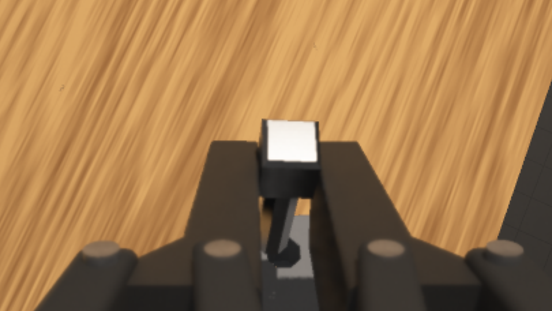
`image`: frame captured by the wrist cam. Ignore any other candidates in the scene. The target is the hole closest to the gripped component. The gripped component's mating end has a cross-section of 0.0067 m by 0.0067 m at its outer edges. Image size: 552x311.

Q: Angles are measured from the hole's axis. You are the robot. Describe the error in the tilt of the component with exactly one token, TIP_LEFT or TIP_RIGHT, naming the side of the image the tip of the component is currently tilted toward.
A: TIP_LEFT
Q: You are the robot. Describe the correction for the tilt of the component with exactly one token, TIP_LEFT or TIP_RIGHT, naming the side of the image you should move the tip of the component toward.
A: TIP_RIGHT
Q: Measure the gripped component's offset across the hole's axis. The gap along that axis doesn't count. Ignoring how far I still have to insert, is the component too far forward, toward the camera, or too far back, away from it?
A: It's too far forward.
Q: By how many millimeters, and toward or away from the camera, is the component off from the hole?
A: 2.1 mm toward the camera.
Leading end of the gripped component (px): (271, 240)
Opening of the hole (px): (283, 252)
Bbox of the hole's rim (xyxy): [267, 237, 300, 267]
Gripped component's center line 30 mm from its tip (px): (286, 166)
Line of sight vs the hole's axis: 26 deg
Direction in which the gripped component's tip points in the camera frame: [-0.09, 0.50, 0.86]
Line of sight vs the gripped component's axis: 27 deg
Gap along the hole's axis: 9.8 mm
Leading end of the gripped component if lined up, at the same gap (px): (285, 232)
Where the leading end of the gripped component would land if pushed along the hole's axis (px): (269, 259)
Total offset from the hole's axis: 3.7 mm
